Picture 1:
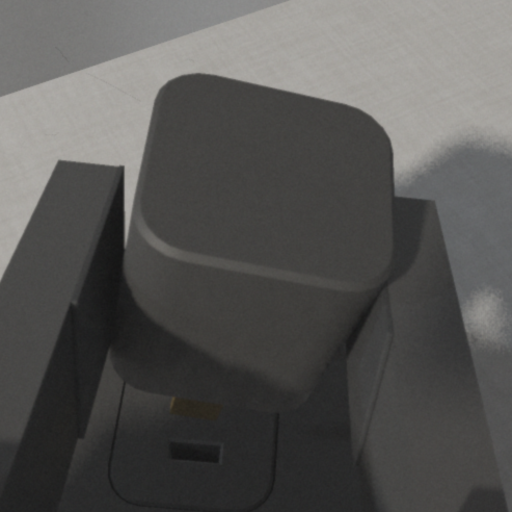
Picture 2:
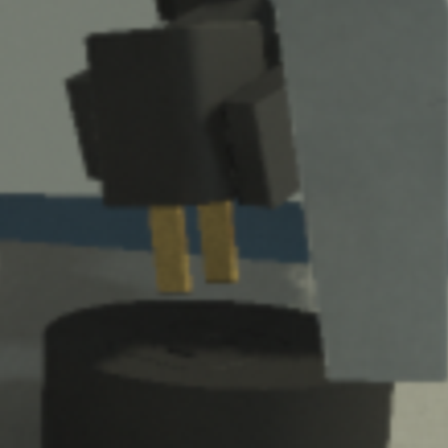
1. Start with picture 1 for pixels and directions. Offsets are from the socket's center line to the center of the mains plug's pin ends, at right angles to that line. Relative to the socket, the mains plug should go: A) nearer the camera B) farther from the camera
A
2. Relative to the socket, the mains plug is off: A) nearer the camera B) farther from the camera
B
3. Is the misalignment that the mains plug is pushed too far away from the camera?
Yes
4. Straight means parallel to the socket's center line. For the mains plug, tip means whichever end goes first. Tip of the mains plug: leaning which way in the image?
Left
